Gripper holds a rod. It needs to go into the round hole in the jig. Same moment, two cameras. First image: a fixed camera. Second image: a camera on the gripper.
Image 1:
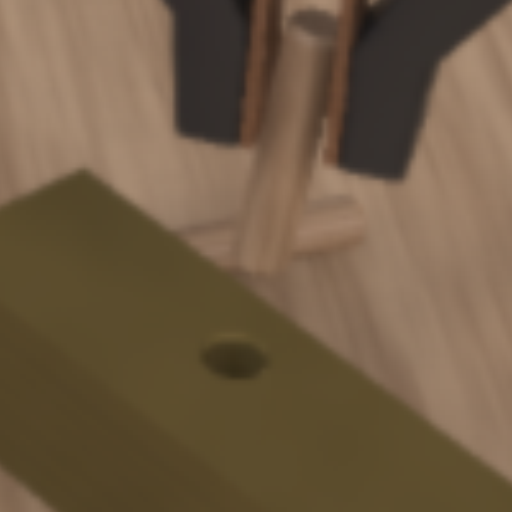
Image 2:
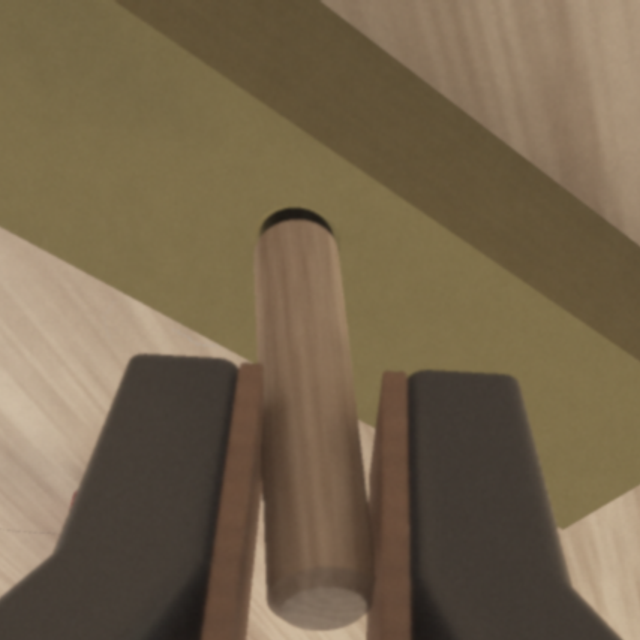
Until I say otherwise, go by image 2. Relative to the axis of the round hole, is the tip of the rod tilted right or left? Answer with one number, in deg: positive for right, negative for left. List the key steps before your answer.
Tip at (295, 249)
30 mm back along its center line: (315, 506)
If it were straight, that would be at (270, 506)
The difference has a component of 45.3 px right
At about 13.64 px/mm, that's 45.3 / 13.64 = 3.3 mm
Its back end leans asin(3.3 / 30) = 6° that way, so its tip points left
Final answer: -6
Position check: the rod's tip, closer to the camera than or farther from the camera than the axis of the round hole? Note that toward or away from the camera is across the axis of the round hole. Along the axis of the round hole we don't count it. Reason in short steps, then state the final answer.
Image 2: tip at (295, 249), round hole at (295, 243)
Image 1: tip at (258, 261), round hole at (235, 355)
Let g be the gap along the axis, d the offset away from image 2's camera, and s the offset to the right in image 2
s ≈ 0.0 mm
In image 2 it looks 0.5 mm out along the axis: 0.6 g + 0.8 d = 0.5
In image 1 it looks 12.3 mm out along the axis: 0.78 g - 0.61 d - 0.14 s = 12.3
Solving: g = 10.2 mm, d = -7.1 mm
Final answer: Closer
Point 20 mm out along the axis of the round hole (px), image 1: (248, 232)
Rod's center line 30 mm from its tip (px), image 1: (304, 78)
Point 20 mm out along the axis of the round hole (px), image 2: (282, 378)
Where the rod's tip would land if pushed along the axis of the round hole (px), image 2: (301, 184)
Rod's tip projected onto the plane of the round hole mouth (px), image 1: (251, 323)
